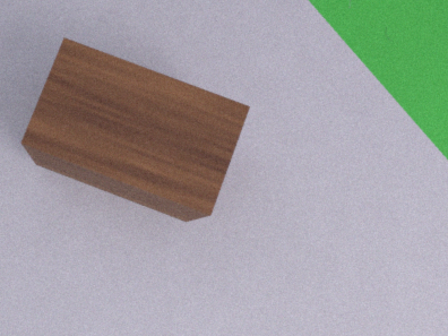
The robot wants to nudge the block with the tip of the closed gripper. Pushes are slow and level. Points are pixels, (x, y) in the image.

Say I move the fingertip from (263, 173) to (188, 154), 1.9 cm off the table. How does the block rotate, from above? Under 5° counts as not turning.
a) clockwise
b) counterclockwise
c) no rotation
c
